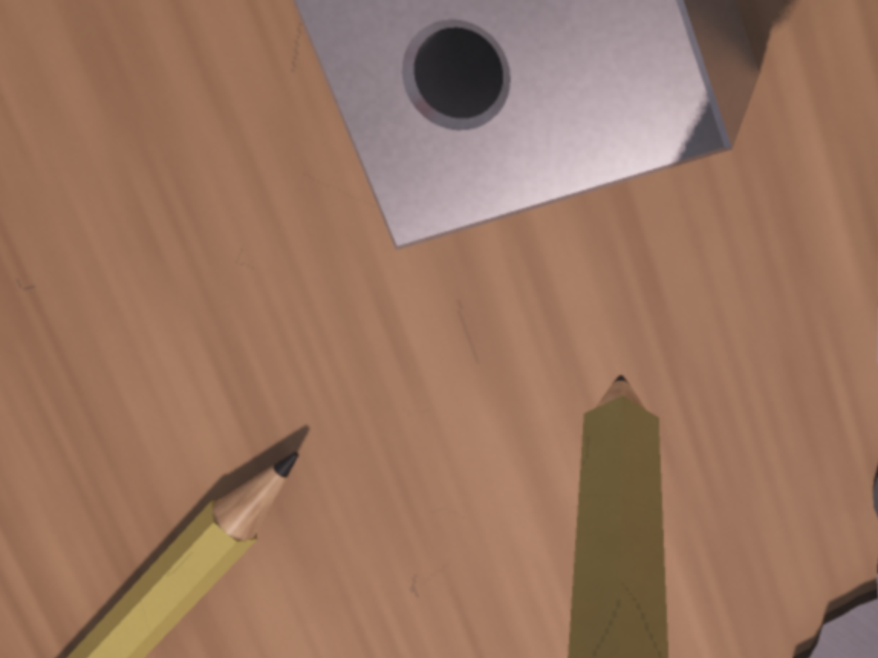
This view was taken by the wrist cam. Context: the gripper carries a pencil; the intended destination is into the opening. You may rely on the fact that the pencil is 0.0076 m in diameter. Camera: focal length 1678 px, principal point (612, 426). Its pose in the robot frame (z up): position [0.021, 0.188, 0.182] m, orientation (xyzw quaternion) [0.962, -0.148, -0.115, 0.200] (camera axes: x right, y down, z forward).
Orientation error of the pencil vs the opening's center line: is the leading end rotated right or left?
Left

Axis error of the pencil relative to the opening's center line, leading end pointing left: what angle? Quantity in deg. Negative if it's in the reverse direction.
+9

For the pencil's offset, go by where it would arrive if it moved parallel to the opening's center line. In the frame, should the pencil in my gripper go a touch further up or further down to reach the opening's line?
up

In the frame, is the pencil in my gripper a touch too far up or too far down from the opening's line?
down

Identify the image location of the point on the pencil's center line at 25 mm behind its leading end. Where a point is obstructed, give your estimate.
(619, 491)

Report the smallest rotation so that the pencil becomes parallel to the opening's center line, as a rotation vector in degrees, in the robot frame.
[-1, -9, 0]

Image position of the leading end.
(620, 378)

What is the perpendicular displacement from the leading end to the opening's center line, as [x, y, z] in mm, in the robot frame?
[-6.9, 30.7, 0.0]

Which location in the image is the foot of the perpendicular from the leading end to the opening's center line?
(436, 94)

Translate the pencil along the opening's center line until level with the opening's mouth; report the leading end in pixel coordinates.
(632, 350)

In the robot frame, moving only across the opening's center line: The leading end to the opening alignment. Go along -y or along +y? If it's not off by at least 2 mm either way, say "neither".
+y

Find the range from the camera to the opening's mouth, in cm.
16.1 cm

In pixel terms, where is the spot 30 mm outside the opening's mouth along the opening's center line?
(360, 165)

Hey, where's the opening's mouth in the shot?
(456, 75)

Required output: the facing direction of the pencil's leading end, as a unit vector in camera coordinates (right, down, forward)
[0.01, -0.39, 0.92]

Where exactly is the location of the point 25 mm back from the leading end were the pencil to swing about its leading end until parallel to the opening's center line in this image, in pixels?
(572, 499)

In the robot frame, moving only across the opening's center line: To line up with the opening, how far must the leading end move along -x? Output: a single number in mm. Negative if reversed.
+6.9

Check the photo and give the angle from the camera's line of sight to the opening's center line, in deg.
20

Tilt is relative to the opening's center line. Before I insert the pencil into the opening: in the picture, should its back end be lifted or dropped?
Dropped

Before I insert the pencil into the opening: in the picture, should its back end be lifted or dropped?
Dropped
